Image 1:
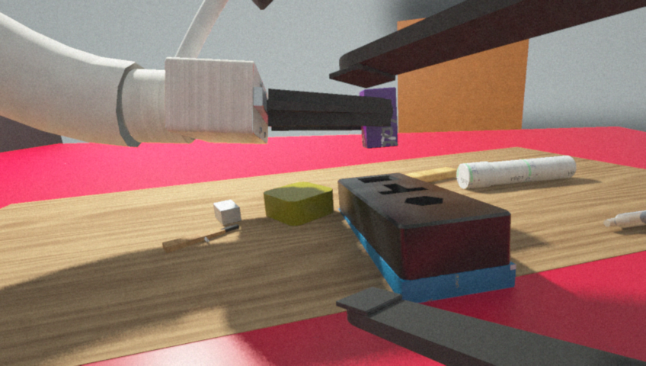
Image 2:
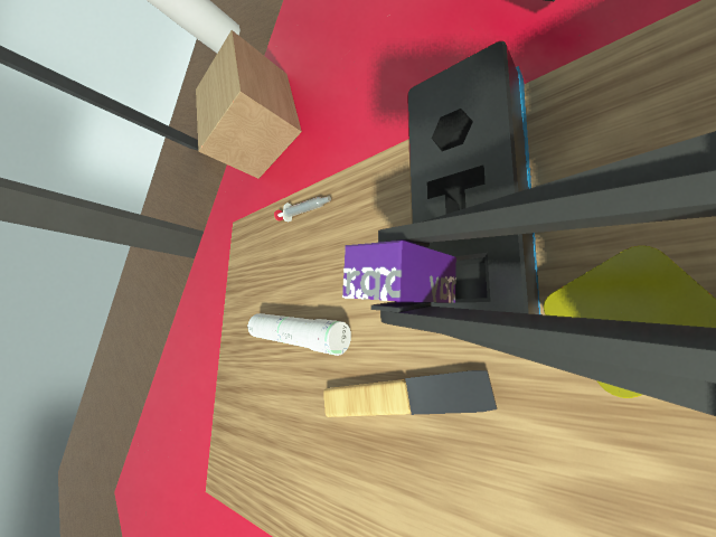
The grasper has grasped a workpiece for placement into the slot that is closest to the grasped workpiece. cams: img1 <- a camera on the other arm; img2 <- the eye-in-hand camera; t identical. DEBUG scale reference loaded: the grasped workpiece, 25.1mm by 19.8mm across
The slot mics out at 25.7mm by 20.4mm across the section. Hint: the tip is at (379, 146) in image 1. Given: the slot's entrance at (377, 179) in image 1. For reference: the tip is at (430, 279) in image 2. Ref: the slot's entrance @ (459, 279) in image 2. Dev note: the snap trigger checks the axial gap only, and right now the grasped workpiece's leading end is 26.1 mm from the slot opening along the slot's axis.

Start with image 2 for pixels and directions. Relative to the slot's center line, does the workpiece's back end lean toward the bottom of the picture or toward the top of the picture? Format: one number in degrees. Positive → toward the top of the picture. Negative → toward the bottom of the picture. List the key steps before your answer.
Tip at (430, 279)
30 mm back along its center line: (394, 274)
If it were straight, that would be at (394, 274)
The difference has a component of 0.2 px toward the bottom of the picture
At about 2.59 px/mm, that's 0.2 / 2.59 = 0.1 mm
Its back end leans asin(0.1 / 30) = 0° that way
So: 0

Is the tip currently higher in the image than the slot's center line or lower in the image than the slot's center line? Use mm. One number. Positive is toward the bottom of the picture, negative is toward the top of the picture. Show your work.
Tip at (430, 279), slot at (459, 279)
Gap along the axis ≈ 26.1 mm
Pushed straight in, it lands at (453, 283)
Its miss has a component of 5.1 px toward the bottom of the picture
Scale that way ≈ 1.91 px/mm
Offset = 5.1 / 1.91 = 2.7 mm
So: +2.7

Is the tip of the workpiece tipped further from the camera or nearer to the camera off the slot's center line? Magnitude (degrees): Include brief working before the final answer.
If it were straight, the workpiece would be seen about 27° from end-on
It's seen about 27° from end-on
Its back end leans 27 - 27 = 0°
So: 0°

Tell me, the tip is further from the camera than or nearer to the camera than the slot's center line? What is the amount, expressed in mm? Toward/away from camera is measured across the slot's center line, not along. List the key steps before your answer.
Image 2: tip at (430, 279), slot at (459, 279)
Image 1: tip at (379, 146), slot at (377, 179)
Let g be the gap along the axis, d the offset away from image 2's camera, and s the offset downward in image 2
s ≈ 2.7 mm
In image 2 it looks 12.6 mm out along the axis: 0.38 g + 0.93 d - 0.02 s = 12.6
In image 1 it looks 26.2 mm out along the axis: 0.98 g + 0.01 d + 0.18 s = 26.2
Solving: g = 26.2 mm, d = 2.9 mm
So: 2.9 mm further
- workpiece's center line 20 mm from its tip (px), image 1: (378, 122)
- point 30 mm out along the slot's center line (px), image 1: (376, 142)
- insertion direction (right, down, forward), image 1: [0.08, 0.98, 0.18]
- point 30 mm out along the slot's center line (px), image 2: (433, 274)
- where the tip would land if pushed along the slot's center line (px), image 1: (381, 178)
